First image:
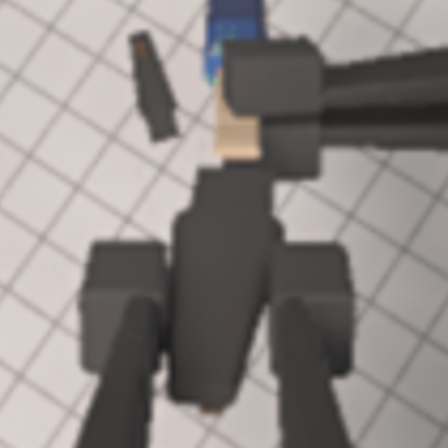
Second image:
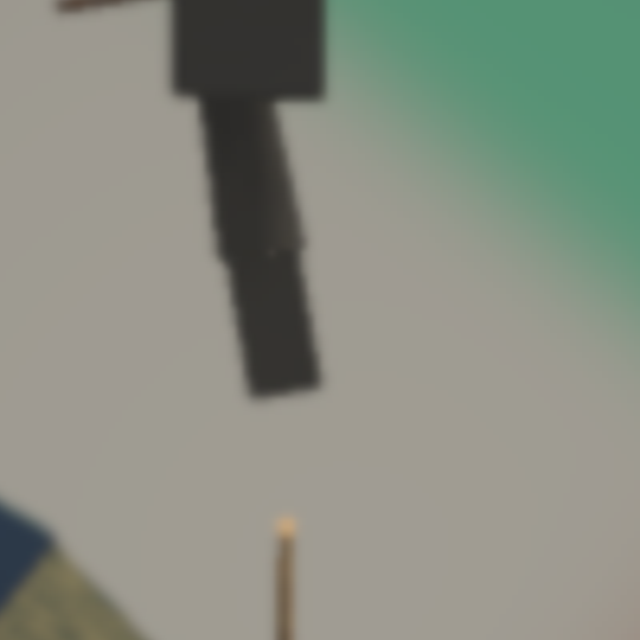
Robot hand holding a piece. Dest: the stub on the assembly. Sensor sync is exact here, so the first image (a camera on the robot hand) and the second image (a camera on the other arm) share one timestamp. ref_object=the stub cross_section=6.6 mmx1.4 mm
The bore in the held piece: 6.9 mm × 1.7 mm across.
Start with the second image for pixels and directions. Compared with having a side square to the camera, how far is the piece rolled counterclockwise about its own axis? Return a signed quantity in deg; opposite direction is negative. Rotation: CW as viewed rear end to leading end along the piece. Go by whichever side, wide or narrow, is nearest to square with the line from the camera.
-2.0
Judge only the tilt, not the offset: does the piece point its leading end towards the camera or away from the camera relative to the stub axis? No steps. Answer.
Towards
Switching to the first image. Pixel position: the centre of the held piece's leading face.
(236, 183)
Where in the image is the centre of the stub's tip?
(236, 153)
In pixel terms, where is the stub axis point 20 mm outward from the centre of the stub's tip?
(236, 213)
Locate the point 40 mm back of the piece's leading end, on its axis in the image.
(203, 383)
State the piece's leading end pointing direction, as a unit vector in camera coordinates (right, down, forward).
[0.10, -0.57, 0.81]
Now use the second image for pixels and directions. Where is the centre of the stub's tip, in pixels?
(285, 526)
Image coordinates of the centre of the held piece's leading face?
(287, 393)
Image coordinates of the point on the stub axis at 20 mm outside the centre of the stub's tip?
(288, 273)
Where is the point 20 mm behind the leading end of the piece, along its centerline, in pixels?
(243, 137)
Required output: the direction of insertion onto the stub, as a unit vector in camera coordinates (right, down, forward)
[-0.02, 0.97, 0.22]
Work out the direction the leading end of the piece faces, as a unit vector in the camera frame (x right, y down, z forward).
[0.17, 0.98, 0.13]
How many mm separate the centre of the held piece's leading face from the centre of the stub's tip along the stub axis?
10.7 mm
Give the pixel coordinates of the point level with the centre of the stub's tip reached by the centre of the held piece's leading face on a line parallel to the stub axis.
(286, 526)
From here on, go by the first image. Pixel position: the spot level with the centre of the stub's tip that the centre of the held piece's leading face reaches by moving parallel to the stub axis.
(236, 153)
